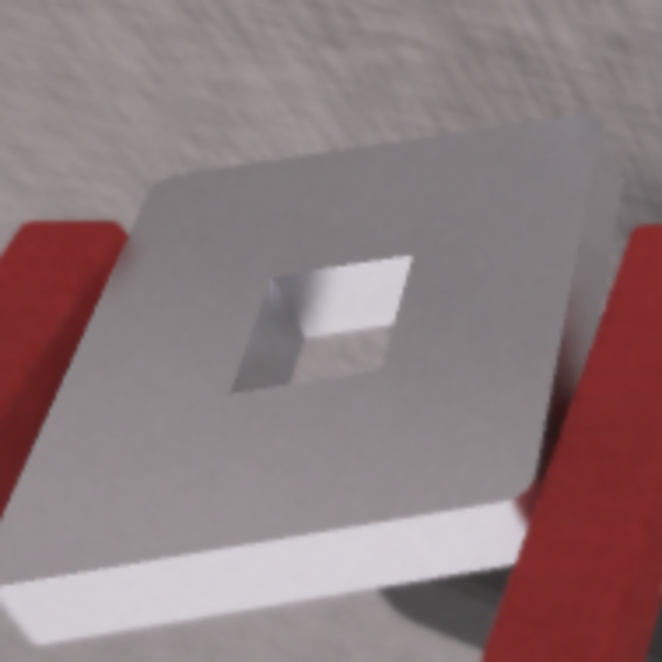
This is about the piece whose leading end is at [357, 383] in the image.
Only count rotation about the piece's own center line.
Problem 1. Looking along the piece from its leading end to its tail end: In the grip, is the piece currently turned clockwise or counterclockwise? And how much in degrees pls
clockwise, 9.3 deg
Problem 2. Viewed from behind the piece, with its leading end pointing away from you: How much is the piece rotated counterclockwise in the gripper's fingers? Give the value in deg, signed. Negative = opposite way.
+9.3
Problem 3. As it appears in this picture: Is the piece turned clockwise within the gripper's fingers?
no
